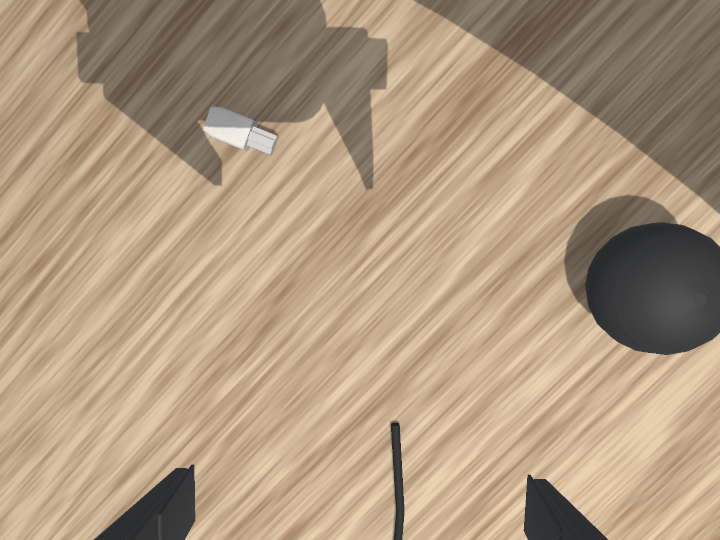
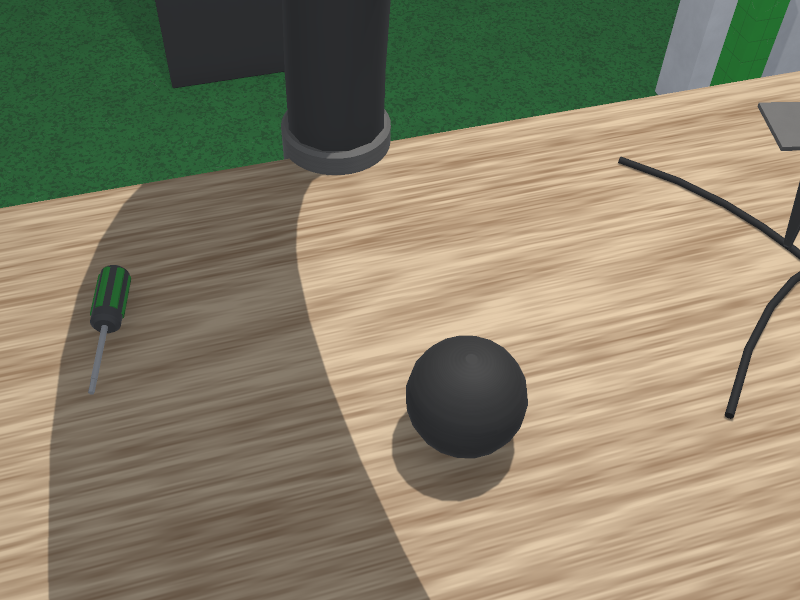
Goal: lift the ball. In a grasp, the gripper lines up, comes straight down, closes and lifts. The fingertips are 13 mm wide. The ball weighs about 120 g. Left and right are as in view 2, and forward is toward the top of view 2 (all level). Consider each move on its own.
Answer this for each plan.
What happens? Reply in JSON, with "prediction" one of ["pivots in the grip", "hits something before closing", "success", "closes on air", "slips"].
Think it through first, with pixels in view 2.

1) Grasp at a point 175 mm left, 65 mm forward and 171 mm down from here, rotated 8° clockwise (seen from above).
Open fingertips: (376, 359) and (470, 421)
Their height above the table: 42 mm
Way in: a finger hits the ball at (480, 390).
Answer: {"prediction": "hits something before closing"}

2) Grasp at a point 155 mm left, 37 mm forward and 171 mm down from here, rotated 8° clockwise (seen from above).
Open fingertips: (411, 397) and (510, 464)
Their height above the table: 43 mm
Way in: a finger hits the ball at (418, 376).
Answer: {"prediction": "hits something before closing"}
